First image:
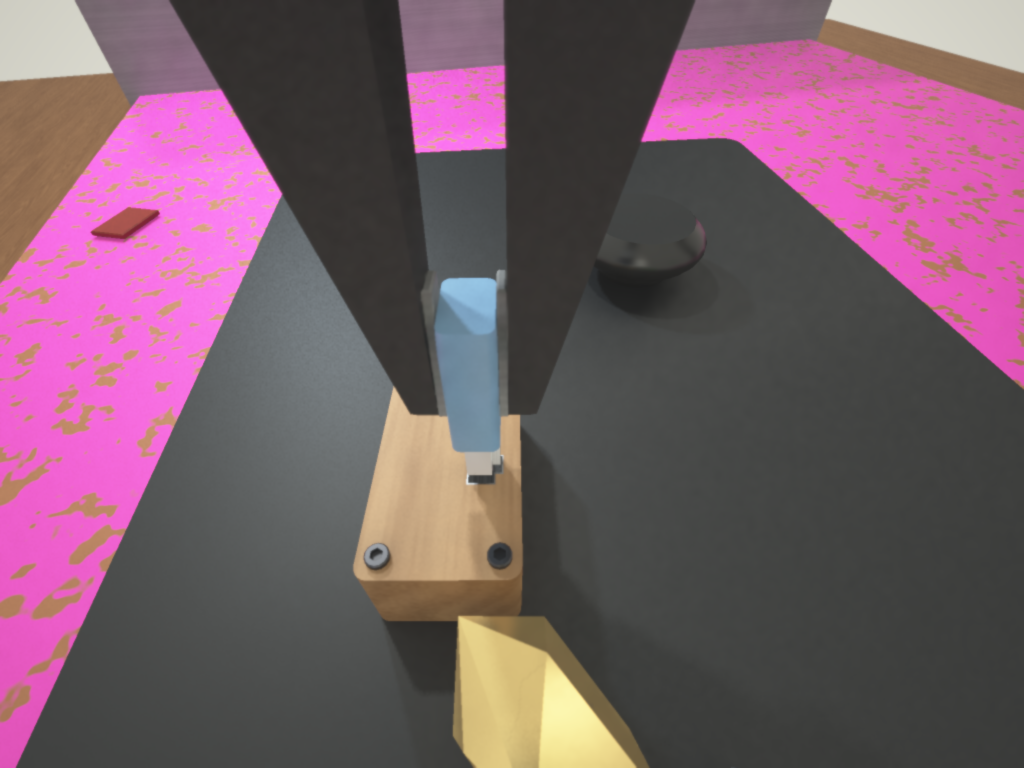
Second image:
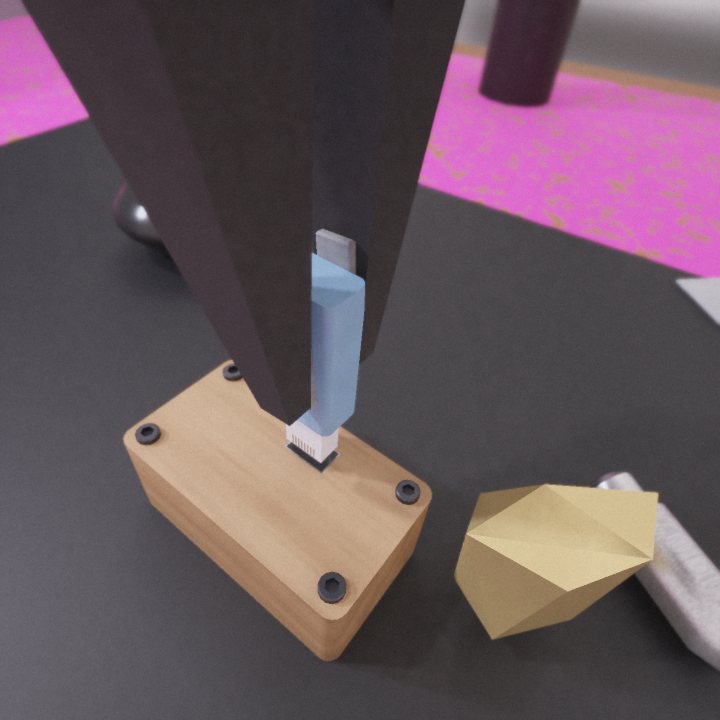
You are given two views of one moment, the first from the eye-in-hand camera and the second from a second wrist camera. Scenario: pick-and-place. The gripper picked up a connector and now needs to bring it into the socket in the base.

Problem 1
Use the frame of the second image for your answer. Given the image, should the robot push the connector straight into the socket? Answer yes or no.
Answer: Yes. It's lined up and straight, so push it straight in.
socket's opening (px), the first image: (481, 464)
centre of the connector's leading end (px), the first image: (480, 457)
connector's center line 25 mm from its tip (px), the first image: (475, 397)
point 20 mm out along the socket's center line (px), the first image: (477, 419)
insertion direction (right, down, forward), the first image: [0.00, 0.68, 0.73]
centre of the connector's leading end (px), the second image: (311, 442)
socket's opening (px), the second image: (312, 450)
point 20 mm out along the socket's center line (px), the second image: (313, 401)
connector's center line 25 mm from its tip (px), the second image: (312, 377)
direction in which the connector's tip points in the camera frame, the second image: [-0.07, 0.71, 0.70]
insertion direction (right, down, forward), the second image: [-0.07, 0.71, 0.70]
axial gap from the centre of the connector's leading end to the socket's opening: 3.4 mm
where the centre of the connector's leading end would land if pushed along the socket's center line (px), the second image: (311, 450)
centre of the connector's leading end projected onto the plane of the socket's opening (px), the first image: (481, 464)

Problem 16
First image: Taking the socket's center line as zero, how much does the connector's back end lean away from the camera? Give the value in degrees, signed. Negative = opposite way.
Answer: 0
